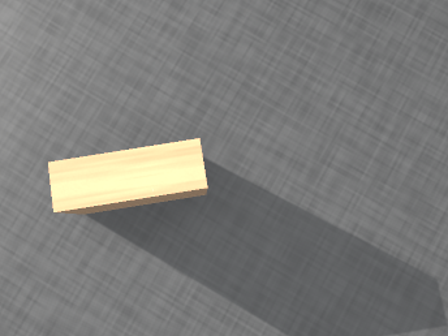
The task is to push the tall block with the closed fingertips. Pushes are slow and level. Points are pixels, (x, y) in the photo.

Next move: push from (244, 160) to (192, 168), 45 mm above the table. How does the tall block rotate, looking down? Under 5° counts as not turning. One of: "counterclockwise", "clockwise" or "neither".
neither
